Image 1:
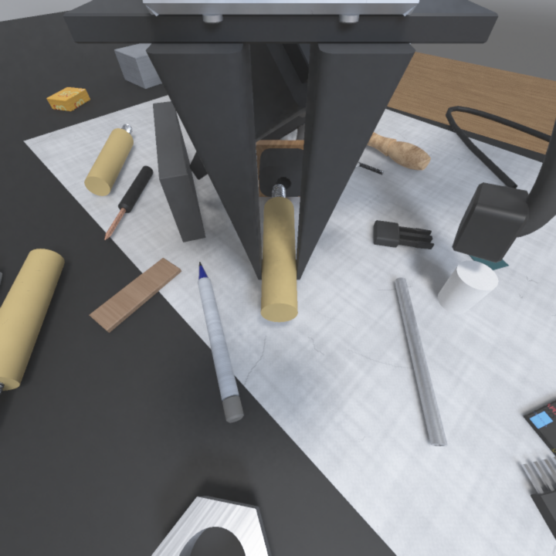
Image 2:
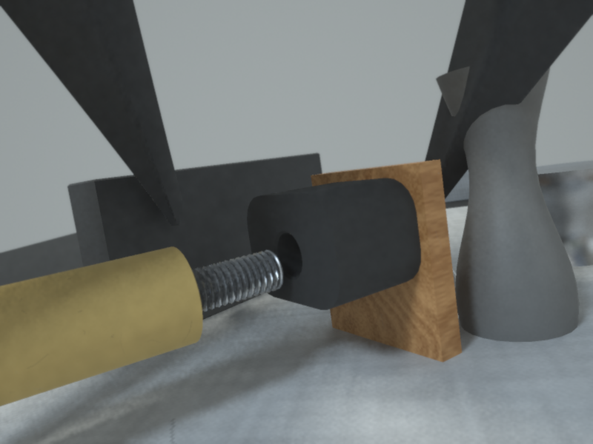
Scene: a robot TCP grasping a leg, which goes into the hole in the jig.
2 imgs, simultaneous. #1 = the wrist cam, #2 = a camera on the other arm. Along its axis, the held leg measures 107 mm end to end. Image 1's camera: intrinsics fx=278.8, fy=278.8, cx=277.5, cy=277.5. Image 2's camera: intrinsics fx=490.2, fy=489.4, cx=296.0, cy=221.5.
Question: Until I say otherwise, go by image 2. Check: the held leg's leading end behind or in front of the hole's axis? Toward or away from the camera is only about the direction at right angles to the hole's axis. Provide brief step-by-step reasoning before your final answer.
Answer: Image 2: leading end at (273, 269), hole at (287, 255)
Image 1: leading end at (278, 189), hole at (283, 183)
Let g be the gap along the axis, d the offset away from image 2's camera, and s the offset downward in image 2
s ≈ 2.3 mm
In image 2 it looks 4.2 mm out along the axis: 0.86 g + 0.51 d - 0.01 s = 4.2
In image 1 it looks -3.6 mm across the axis (right is positive): -0.98 d + 0.18 s = -3.6
Solving: g = 2.5 mm, d = 4.1 mm
Answer: behind

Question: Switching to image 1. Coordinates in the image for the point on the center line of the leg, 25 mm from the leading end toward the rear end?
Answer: (278, 211)

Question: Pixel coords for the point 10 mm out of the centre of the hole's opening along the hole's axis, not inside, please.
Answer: (283, 192)

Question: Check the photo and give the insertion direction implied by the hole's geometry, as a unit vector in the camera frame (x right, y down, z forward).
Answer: [0.00, -0.79, 0.61]

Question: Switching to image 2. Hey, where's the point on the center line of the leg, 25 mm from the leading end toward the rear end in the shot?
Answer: (173, 297)

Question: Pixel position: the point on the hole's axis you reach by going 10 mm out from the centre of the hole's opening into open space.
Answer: (250, 265)

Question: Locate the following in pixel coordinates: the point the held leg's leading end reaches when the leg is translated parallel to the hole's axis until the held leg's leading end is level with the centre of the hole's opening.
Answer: (282, 267)

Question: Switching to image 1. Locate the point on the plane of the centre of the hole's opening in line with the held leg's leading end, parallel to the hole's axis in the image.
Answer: (278, 187)
